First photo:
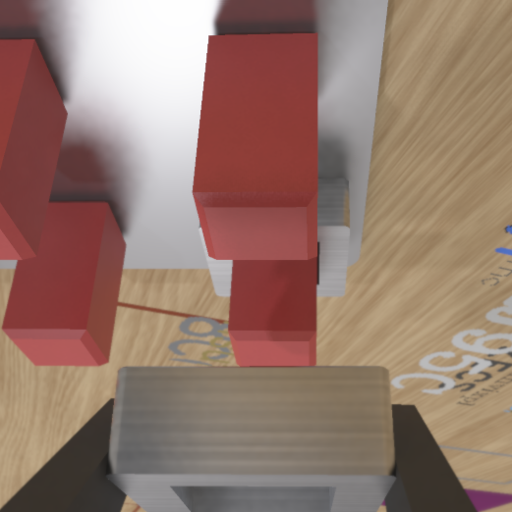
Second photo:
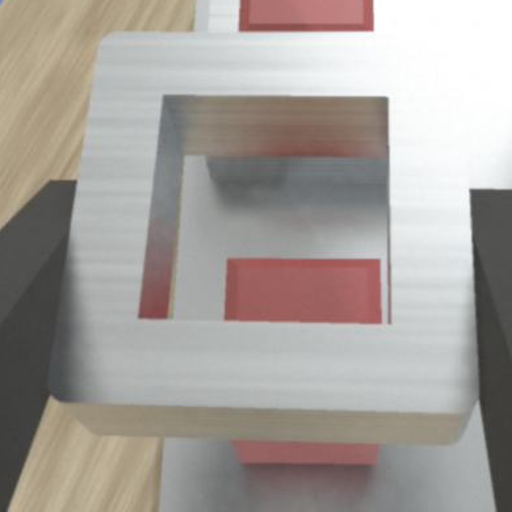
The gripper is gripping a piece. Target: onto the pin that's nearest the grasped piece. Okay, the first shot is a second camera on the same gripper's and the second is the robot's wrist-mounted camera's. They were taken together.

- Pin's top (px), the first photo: [258, 235]
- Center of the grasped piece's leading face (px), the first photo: [258, 406]
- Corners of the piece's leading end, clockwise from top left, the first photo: [115, 365], [390, 365], [366, 438], [162, 437]
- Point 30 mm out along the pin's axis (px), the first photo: [251, 380]
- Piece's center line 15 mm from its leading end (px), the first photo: [257, 496]
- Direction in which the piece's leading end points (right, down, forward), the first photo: [0.01, -0.90, 0.44]
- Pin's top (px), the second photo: [302, 332]
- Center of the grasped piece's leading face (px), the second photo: [279, 254]
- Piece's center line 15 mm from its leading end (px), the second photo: [270, 204]
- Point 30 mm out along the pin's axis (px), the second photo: [294, 267]
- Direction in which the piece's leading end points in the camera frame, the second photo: [0.06, 0.52, 0.85]
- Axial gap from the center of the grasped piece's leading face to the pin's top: 34.7 mm
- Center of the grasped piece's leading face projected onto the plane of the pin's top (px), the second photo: [291, 332]
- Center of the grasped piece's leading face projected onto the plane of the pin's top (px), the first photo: [266, 235]

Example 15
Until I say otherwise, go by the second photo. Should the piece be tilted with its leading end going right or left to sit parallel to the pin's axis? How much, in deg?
Left, 1.1 degrees

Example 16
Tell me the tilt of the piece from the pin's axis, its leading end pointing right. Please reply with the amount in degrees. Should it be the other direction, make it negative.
1.1

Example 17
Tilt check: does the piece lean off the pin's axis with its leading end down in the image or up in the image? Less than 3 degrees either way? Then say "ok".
ok

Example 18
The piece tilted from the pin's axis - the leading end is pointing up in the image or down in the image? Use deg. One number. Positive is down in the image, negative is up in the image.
1.4

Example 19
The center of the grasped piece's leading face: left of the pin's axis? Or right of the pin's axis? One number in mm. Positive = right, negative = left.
-1.5

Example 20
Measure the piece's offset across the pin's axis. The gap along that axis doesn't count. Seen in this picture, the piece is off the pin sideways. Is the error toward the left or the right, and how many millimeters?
Toward the left, 1.5 mm

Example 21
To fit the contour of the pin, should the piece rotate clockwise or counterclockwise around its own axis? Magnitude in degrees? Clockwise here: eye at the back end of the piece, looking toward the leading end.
Counterclockwise, 1.1 degrees

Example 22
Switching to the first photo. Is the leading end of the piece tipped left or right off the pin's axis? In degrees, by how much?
Left, 1.3 degrees

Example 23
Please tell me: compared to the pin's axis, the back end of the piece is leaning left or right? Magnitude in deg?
Right, 1.3 degrees

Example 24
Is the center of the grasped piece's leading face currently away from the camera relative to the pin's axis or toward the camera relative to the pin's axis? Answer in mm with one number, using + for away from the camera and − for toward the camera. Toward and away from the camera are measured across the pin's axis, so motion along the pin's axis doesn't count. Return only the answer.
-0.2
